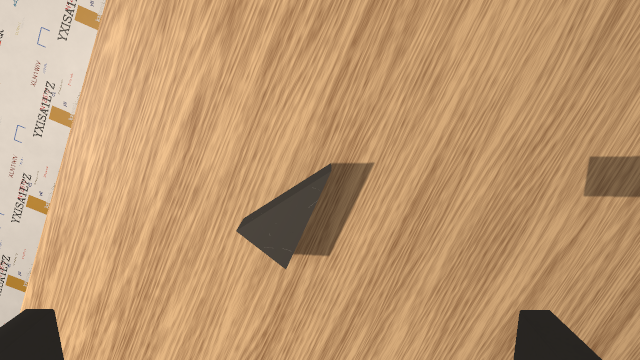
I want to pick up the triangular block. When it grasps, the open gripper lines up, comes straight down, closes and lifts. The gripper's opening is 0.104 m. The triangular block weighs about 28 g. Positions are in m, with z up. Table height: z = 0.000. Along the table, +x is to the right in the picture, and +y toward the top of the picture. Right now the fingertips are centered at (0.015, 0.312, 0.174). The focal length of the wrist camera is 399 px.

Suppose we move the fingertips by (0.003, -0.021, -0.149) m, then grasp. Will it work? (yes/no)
no

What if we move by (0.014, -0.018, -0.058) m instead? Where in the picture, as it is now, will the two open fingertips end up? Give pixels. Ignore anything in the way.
(204, 291) and (477, 292)
